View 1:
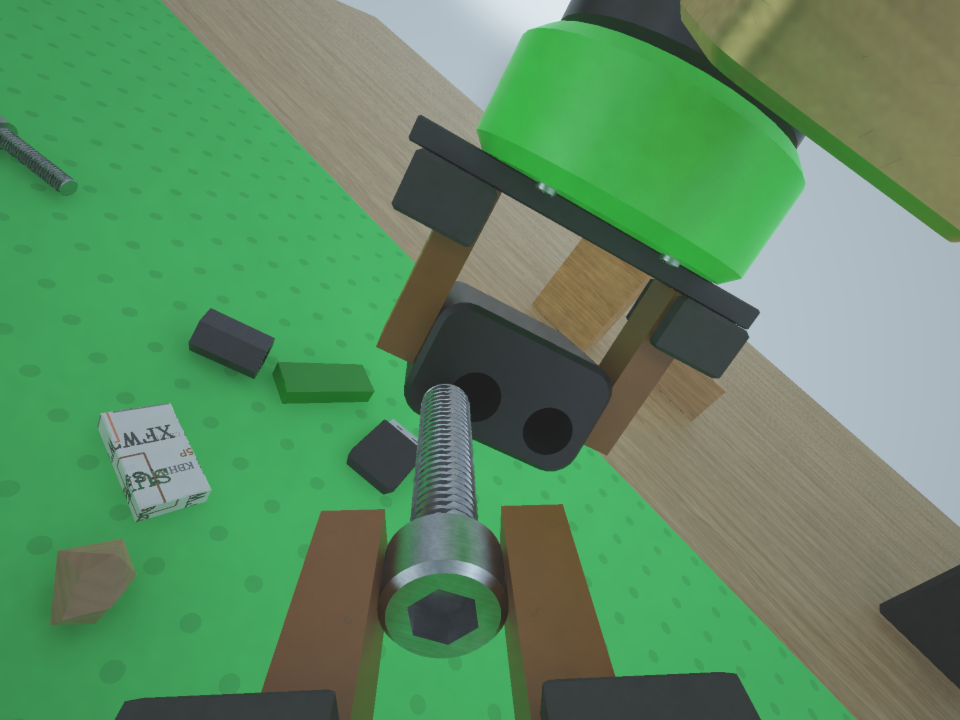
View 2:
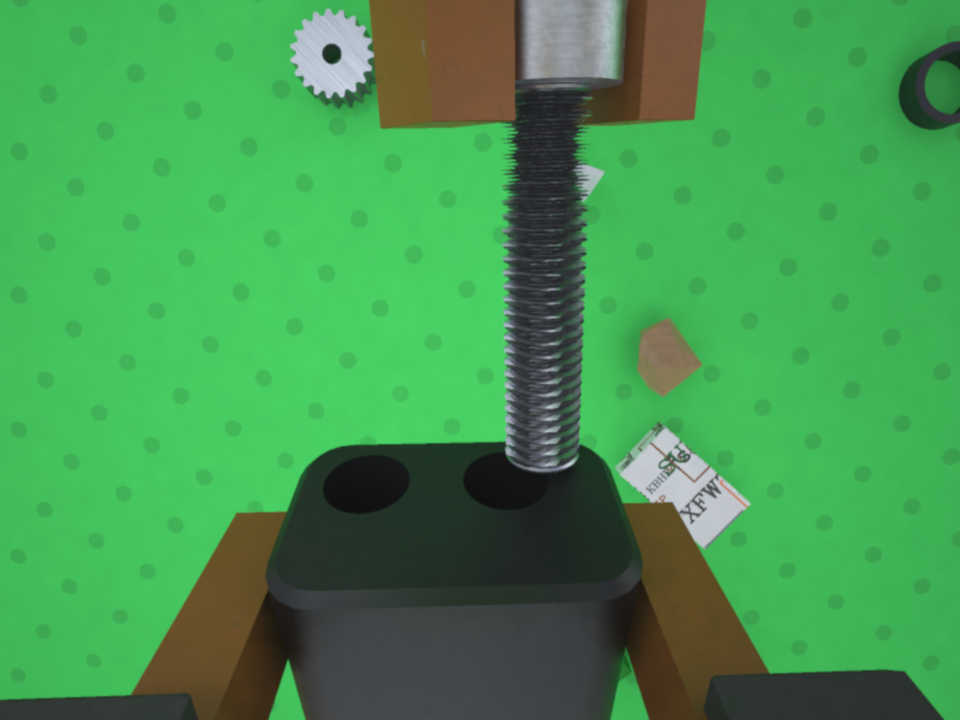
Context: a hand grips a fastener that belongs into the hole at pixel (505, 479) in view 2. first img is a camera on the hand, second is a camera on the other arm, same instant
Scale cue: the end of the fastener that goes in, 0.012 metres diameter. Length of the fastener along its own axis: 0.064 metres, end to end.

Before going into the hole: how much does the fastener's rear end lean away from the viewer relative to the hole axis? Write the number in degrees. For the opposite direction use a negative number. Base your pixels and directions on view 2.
8
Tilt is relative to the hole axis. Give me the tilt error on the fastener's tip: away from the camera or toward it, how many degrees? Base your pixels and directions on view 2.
Toward the camera, 8°
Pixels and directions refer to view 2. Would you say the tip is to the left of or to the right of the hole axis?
Right
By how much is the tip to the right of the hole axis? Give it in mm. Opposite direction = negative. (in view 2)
5
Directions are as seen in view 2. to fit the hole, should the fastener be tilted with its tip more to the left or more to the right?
left
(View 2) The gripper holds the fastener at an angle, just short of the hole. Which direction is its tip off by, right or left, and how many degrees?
Right, 3 degrees
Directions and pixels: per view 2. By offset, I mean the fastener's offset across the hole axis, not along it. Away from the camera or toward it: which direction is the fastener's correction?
Toward the camera.
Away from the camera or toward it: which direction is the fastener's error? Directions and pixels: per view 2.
Away from the camera.
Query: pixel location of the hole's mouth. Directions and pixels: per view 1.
[475, 397]
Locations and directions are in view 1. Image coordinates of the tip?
[445, 403]
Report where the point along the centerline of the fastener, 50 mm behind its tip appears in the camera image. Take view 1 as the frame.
[444, 546]
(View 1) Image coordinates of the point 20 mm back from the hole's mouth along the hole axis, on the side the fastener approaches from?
[483, 428]
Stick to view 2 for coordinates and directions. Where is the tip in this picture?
[542, 455]
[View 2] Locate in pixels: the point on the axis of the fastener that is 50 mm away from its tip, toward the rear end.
[545, 113]
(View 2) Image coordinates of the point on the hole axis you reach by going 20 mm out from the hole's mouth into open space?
[509, 366]
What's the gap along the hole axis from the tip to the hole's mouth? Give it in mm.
1 mm
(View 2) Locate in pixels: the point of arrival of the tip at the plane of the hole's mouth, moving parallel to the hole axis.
[541, 459]
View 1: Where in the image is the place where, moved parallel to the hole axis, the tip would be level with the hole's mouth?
[445, 402]
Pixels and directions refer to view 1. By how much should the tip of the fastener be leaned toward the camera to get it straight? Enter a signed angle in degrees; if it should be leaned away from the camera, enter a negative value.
-7°
